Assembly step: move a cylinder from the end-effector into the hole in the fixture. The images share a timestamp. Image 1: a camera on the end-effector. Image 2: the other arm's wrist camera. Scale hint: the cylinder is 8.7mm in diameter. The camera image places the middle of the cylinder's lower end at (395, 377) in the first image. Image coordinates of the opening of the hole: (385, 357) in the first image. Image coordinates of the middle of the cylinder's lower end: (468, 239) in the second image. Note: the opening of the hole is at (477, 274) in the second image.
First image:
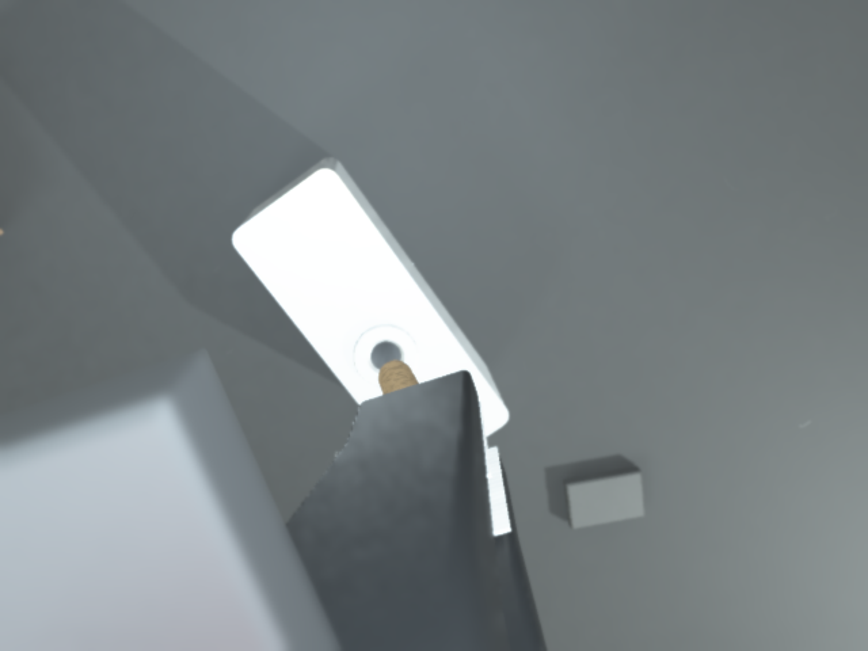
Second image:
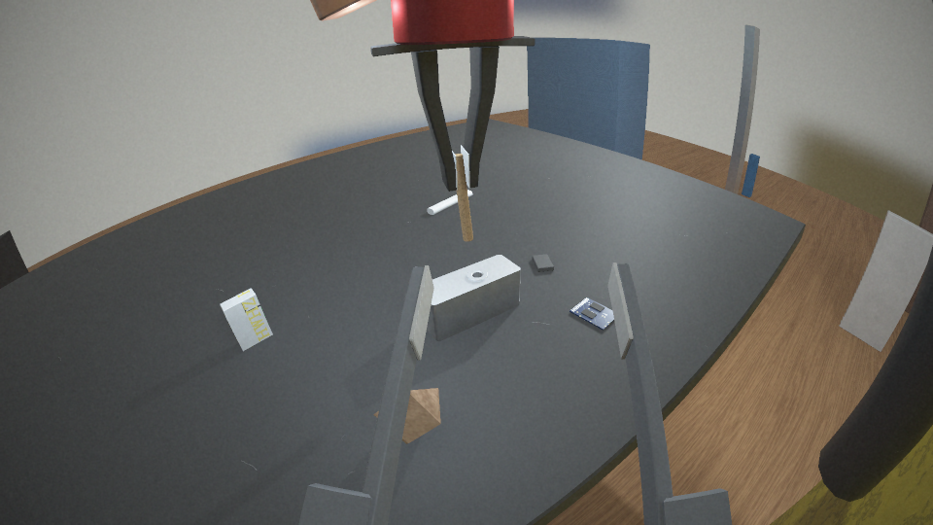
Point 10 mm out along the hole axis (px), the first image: (387, 368)
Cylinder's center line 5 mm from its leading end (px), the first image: (398, 382)
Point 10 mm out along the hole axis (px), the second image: (476, 264)
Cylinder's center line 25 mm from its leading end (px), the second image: (464, 211)
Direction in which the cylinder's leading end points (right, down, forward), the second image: [0.12, 0.88, 0.46]
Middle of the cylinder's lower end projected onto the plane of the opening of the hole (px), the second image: (470, 273)
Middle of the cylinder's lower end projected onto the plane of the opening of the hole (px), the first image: (390, 336)
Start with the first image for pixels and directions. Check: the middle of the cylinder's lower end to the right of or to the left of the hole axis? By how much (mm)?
1.9 mm right
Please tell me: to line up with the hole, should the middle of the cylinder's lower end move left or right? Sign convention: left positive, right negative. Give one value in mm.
1.9
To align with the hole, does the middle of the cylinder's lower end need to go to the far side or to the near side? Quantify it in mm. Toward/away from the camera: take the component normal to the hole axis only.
5.9 mm to the far side
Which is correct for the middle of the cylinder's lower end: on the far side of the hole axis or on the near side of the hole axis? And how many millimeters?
5.9 mm to the near side
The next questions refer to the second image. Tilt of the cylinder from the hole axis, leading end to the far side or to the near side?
Near side
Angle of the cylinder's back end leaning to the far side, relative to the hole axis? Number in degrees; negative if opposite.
5
